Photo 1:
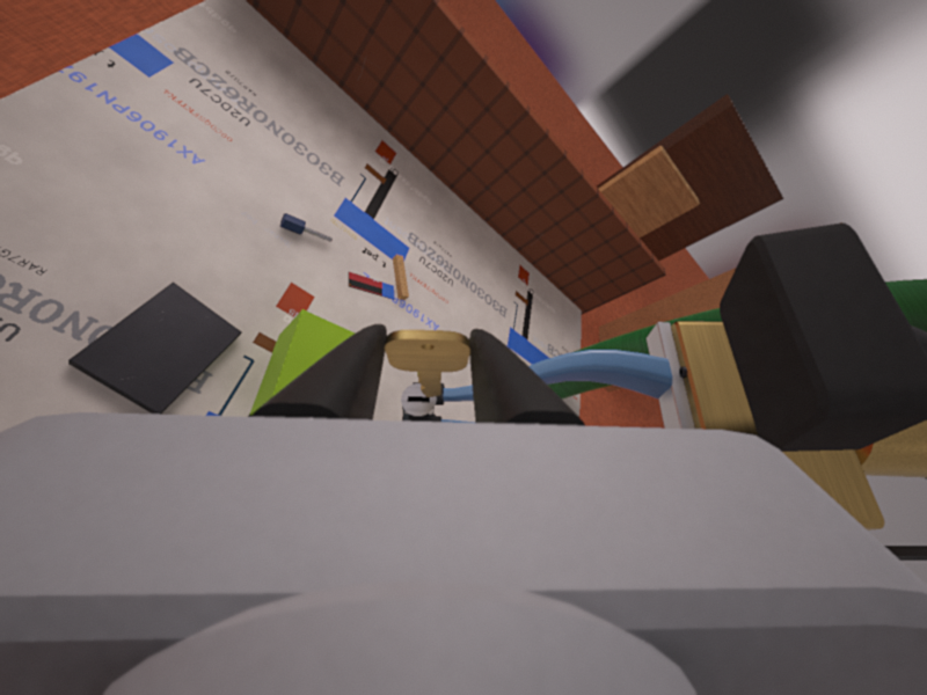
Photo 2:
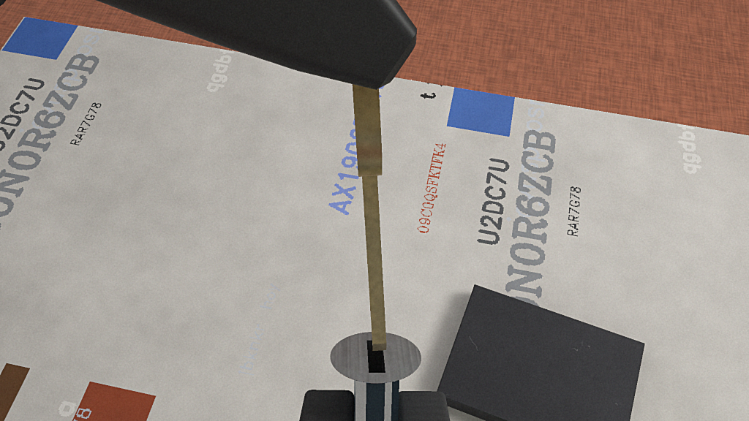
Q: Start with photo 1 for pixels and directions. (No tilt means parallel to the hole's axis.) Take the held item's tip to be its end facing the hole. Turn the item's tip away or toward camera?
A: toward
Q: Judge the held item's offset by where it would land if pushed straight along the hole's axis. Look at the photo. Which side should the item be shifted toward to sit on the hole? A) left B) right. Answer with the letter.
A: A
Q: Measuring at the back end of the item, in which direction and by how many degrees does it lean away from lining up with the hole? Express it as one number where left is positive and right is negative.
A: +2°
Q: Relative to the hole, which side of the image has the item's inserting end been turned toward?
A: Right
